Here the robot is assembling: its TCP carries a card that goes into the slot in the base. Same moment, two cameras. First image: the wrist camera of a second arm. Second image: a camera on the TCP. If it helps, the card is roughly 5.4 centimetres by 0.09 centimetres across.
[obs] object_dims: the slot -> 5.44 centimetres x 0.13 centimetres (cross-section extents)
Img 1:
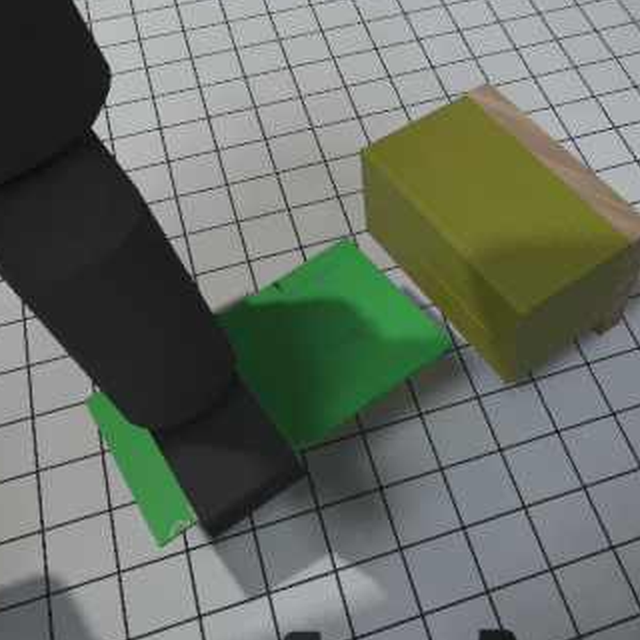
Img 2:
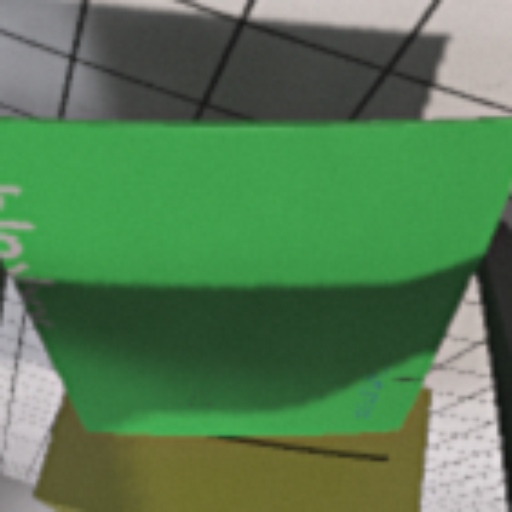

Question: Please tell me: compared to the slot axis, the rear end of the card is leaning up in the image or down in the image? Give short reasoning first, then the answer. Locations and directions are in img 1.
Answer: Tip at (396, 286)
50 mm back along its center line: (242, 387)
If it were straight, that would be at (239, 381)
The difference has a component of 7.5 px down in the image
At about 3.85 px/mm, that's 7.5 / 3.85 = 1.9 mm
Its rear end leans asin(1.9 / 50) = 2° that way, so its tip points up in the image
So: down

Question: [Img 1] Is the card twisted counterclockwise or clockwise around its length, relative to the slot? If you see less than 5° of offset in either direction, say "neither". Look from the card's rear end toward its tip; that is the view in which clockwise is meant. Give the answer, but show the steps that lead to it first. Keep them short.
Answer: Across its tip, its midline runs from (349, 239) to (451, 340)
Matched to the slot, that would run from (346, 228) to (452, 350)
So it's rolled about 11° counterclockwise
So: counterclockwise

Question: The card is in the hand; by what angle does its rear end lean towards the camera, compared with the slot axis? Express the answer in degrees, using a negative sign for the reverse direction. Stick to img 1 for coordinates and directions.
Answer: -5
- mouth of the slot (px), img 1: (431, 271)
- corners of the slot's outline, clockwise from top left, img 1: (378, 213), (490, 332), (490, 335), (379, 216)
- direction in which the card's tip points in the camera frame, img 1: [0.80, -0.54, 0.25]
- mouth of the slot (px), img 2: (242, 439)
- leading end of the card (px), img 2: (243, 434)
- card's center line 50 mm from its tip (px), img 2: (242, 310)
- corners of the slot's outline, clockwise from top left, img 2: (107, 409), (383, 455), (382, 461), (105, 415)
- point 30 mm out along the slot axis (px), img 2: (236, 398)
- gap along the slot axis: 11.7 mm
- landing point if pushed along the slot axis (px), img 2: (244, 448)
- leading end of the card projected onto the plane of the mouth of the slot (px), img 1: (430, 266)

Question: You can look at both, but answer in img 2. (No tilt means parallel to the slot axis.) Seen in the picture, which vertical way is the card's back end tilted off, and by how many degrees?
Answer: Up, 5°

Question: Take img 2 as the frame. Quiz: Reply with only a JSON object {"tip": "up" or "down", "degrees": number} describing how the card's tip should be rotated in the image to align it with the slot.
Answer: {"tip": "up", "degrees": 5}
